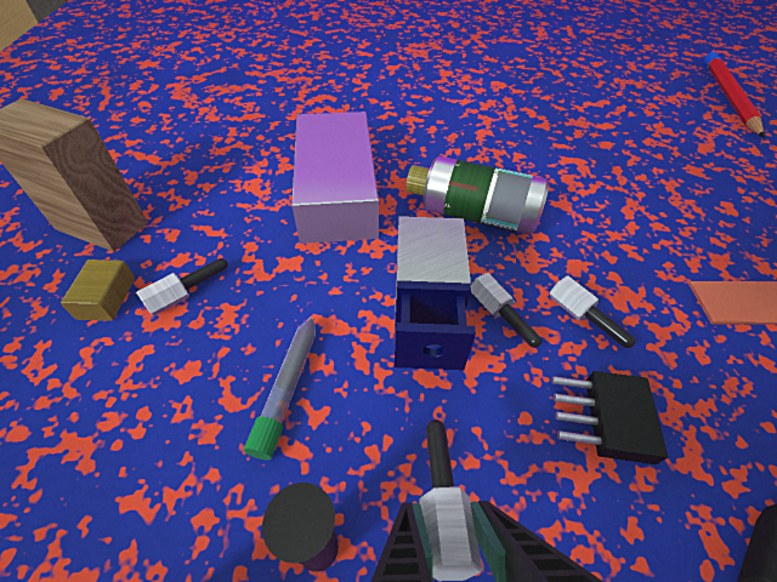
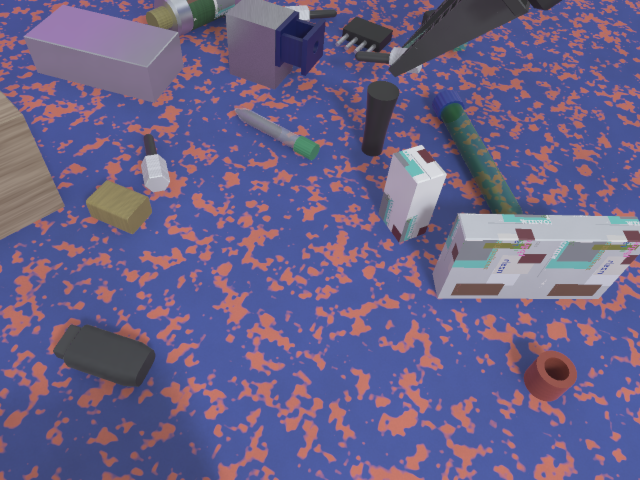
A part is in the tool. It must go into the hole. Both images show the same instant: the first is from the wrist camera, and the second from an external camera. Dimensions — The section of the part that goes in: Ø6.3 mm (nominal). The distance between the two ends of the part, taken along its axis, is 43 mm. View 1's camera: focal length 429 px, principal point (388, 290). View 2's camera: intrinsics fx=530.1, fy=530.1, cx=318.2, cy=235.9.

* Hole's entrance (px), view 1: (434, 351)
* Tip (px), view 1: (434, 421)
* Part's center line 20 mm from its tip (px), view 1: (442, 482)
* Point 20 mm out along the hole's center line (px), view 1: (435, 402)
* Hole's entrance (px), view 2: (316, 47)
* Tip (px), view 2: (355, 55)
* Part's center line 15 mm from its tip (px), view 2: (377, 57)
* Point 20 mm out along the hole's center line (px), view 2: (343, 56)
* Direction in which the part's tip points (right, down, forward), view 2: [-0.92, -0.20, 0.33]
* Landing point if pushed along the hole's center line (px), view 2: (315, 42)
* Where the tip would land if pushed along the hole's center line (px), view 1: (432, 345)

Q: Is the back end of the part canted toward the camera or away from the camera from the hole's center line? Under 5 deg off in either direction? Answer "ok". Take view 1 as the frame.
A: Toward

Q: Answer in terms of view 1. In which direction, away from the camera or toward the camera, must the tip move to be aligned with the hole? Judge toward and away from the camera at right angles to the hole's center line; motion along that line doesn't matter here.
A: Away

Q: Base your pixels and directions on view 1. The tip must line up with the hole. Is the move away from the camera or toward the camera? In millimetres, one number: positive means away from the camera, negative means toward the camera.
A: 4

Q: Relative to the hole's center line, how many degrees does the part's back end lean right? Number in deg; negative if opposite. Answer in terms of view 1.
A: 5

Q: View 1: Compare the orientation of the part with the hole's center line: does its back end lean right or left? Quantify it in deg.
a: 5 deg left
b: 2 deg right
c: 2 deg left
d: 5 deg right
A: d

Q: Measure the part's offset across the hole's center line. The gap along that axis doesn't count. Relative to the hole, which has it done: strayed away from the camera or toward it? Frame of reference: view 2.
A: toward

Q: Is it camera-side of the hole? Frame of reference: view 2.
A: Yes.
